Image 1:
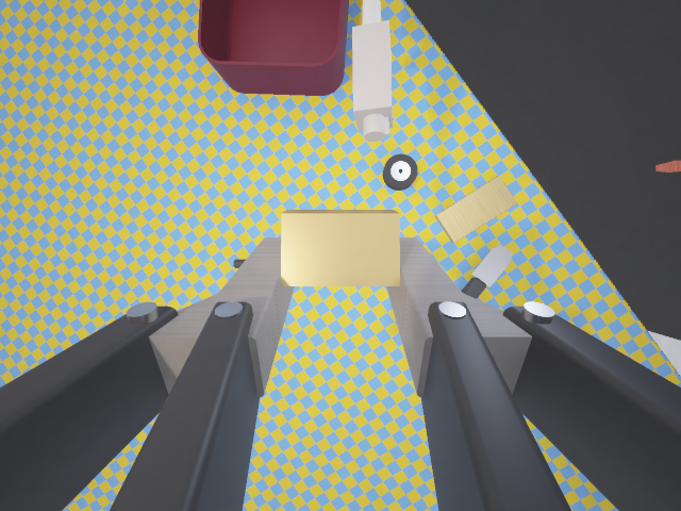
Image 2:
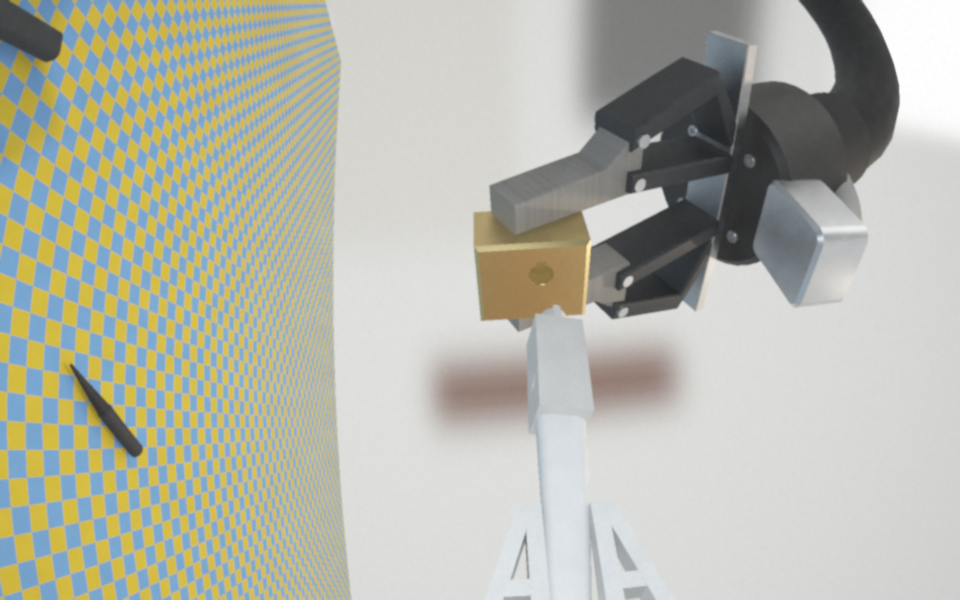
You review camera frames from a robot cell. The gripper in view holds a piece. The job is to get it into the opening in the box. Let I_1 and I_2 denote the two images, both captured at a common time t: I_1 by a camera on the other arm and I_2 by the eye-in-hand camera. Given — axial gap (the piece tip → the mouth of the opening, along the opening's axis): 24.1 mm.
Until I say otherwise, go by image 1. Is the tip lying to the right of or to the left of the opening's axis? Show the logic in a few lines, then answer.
Tip at [374, 136], opening at [352, 218]
Gap along the axis ≈ 24.1 mm
Pushed straight in, it lands at [374, 218]
Its miss has a component of 22.1 px to the right
Scale that way ≈ 3.46 px/mm
Offset = 22.1 / 3.46 = 6.4 mm
=> Right

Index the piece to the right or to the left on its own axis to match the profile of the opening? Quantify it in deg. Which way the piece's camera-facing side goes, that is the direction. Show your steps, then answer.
Across its tip, its midline runs from [361, 138] to [387, 135]
Matched to the opening, that would run from [361, 136] to [386, 136]
So it's rolled about 12° to the left
=> Right, 12 deg

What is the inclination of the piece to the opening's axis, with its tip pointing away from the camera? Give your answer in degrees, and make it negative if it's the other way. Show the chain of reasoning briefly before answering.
Tip at [374, 136]
30 mm back along its center line: [372, 42]
If it were straight, that would be at [373, 38]
The difference has a component of 4.2 px further from the camera
At about 2.61 px/mm, that's 4.2 / 2.61 = 1.6 mm
Its rear end leans asin(1.6 / 30) = 3° that way, so its tip points nearer to the camera
=> -3
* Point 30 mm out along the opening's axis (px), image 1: [352, 117]
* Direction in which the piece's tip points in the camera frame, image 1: [0.01, 0.99, -0.10]
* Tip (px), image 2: [552, 317]
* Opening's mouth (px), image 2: [541, 275]
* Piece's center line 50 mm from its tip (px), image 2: [565, 505]
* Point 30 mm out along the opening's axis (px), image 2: [553, 352]
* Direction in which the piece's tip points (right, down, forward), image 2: [0.04, -0.67, 0.74]
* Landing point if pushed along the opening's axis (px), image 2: [542, 257]

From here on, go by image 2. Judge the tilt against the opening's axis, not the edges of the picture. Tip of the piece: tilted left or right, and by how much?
Right by 3°

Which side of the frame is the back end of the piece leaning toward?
Left
